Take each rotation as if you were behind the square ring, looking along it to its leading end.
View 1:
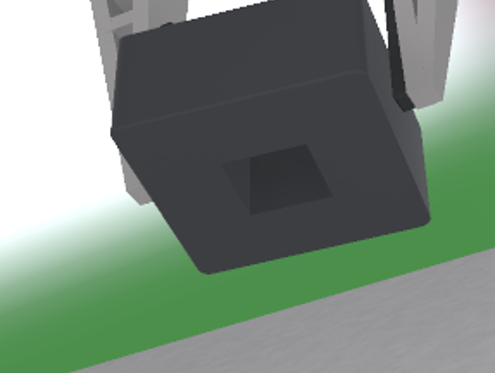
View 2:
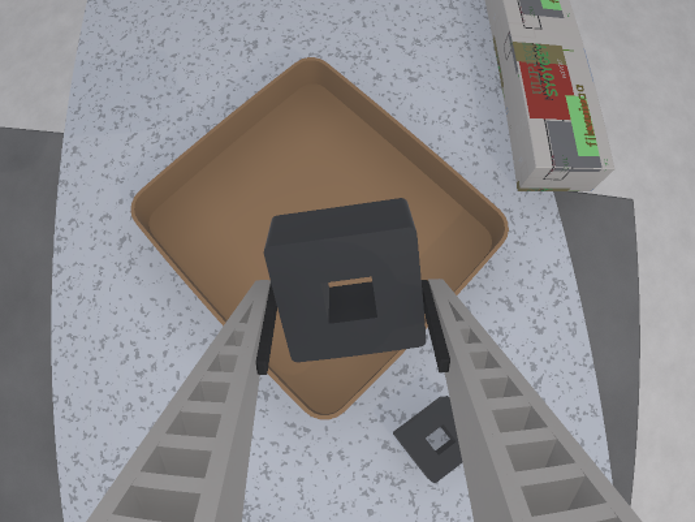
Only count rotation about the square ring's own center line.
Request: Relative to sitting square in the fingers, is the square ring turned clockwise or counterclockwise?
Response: Counterclockwise
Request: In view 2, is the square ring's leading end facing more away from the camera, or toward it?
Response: Away
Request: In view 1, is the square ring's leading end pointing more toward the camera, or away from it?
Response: Toward
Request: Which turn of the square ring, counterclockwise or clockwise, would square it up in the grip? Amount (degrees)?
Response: Clockwise, 8.6°
